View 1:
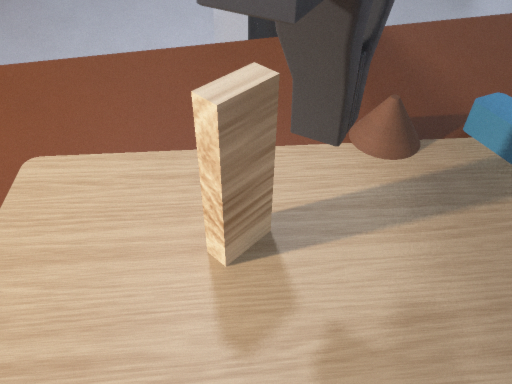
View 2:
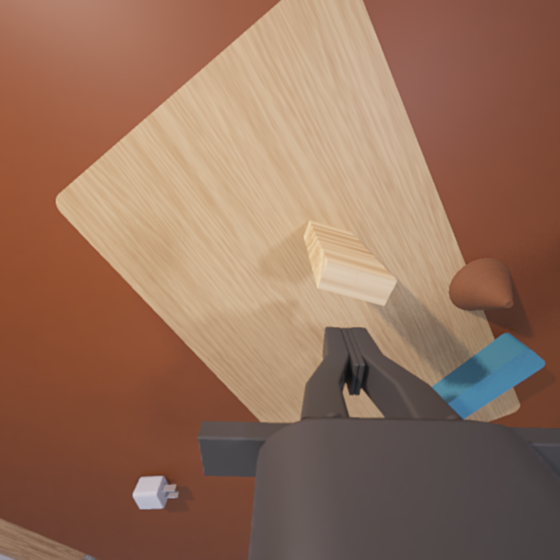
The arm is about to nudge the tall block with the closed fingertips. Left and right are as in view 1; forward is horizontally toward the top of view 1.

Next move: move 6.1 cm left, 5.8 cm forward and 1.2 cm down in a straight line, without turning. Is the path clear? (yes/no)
no
